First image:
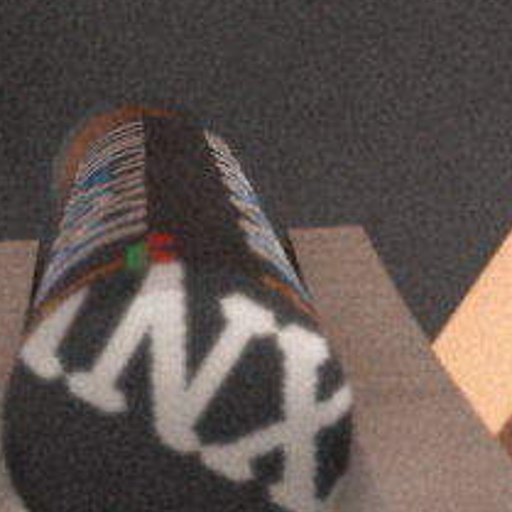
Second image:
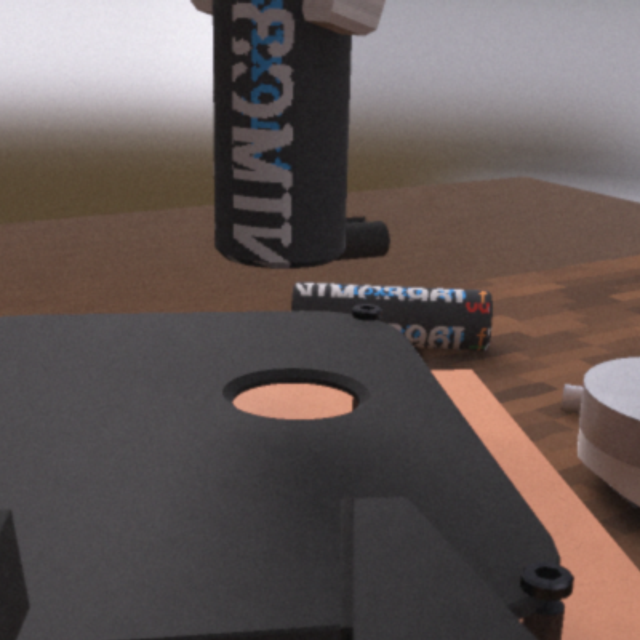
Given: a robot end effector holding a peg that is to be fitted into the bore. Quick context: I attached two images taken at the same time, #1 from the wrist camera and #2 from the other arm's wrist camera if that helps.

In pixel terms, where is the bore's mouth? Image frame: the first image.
x=139, y=183
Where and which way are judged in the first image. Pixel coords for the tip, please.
x=158, y=202
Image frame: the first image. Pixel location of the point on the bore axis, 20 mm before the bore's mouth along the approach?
x=139, y=212
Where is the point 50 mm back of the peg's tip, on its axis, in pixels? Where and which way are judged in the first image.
x=168, y=333
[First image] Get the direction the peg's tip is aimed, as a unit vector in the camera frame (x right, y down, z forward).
[0.01, -0.27, 0.96]
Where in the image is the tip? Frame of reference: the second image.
x=280, y=254
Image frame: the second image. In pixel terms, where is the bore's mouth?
x=296, y=392
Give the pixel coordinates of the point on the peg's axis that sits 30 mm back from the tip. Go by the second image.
x=282, y=66
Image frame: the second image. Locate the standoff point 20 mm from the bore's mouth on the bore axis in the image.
x=298, y=280
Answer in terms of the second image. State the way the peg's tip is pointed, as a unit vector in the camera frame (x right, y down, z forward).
[-0.04, 0.93, 0.36]
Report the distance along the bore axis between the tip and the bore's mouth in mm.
24.1 mm
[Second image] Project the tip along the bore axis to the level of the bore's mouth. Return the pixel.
x=278, y=391
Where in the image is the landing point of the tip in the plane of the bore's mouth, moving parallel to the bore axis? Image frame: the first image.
x=155, y=168
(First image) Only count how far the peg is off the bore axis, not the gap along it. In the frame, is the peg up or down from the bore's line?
It's up from the line in the frame.
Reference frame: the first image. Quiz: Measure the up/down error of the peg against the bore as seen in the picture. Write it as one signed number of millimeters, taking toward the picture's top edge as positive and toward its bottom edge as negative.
+2.2 mm
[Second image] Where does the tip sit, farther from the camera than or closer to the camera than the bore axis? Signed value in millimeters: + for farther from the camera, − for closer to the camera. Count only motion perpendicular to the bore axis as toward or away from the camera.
0.4
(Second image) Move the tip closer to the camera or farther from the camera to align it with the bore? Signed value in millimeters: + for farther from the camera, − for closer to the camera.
-0.4
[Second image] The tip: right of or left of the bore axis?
left
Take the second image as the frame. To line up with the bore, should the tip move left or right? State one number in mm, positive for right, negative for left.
3.1
